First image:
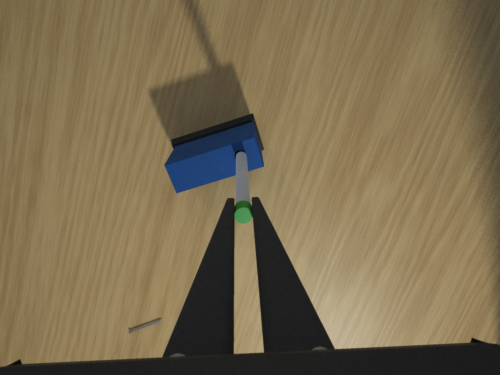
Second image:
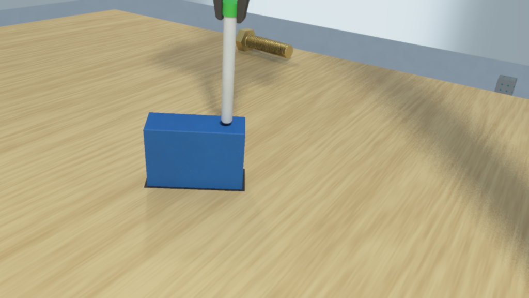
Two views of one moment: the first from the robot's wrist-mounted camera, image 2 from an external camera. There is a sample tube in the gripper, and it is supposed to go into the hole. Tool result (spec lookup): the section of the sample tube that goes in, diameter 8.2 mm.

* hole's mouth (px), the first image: (240, 155)
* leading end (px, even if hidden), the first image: (241, 156)
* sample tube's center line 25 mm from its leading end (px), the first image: (241, 169)
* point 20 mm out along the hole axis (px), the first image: (240, 164)
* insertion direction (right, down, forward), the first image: [-0.02, -0.38, 0.92]
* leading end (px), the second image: (226, 120)
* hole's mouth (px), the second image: (225, 123)
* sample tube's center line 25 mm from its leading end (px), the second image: (227, 90)
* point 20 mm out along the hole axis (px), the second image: (226, 98)
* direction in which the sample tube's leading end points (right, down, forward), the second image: [-0.07, 0.79, 0.61]
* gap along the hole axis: 2.1 mm
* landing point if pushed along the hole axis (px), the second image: (226, 123)
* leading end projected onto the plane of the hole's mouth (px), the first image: (241, 155)

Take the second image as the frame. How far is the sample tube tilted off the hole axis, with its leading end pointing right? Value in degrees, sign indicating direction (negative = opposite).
0

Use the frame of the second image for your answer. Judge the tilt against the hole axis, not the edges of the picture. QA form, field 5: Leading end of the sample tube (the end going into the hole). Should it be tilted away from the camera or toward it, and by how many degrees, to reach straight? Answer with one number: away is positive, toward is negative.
-3°

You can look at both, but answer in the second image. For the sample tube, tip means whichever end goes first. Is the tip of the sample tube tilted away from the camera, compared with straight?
Yes

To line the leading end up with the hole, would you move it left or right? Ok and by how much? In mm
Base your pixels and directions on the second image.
left, 0.7 mm

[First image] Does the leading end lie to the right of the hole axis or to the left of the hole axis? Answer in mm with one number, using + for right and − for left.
0.7

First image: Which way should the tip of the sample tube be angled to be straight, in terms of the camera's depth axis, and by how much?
Away from the camera, 3°
